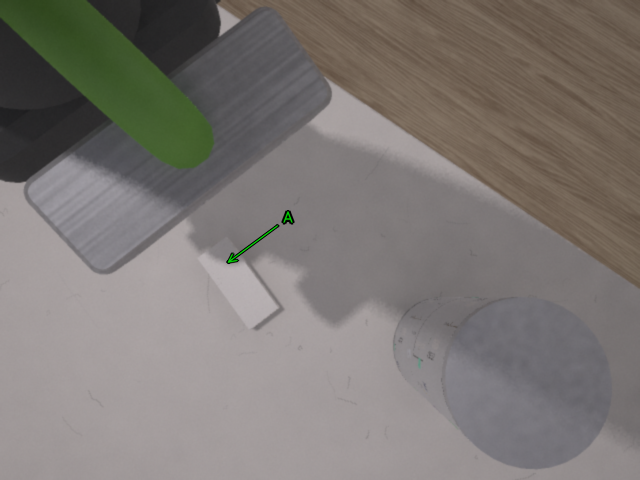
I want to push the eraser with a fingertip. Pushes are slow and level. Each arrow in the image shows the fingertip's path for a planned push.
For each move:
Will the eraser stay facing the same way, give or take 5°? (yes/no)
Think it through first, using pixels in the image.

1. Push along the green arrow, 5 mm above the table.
Center of mass: (239, 283)
Path: (277, 225) to (228, 262)
Looking along the push, its line passes 16 mm right of the center of mass.
Pushing on the right turns it counterclockwise.
Answer: no
